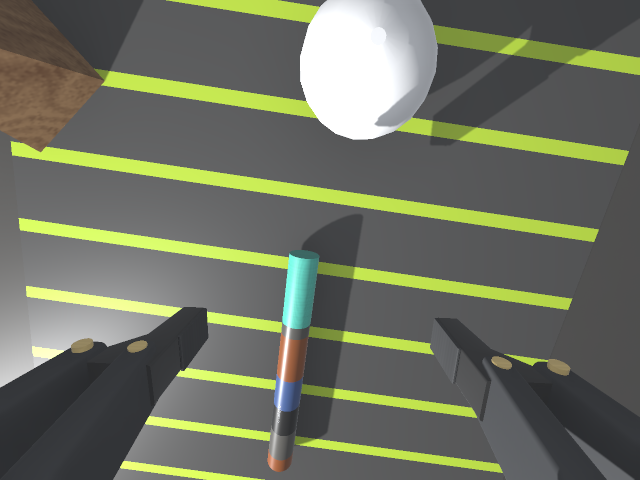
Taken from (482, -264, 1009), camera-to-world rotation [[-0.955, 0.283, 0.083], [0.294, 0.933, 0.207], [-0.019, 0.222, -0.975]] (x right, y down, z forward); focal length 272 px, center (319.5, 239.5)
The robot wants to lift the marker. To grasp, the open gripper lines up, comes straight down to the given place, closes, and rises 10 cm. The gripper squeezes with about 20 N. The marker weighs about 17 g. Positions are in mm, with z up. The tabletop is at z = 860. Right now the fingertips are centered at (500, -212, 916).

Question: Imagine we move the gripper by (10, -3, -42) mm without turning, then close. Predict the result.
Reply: It slips out of the fingers as they lift.
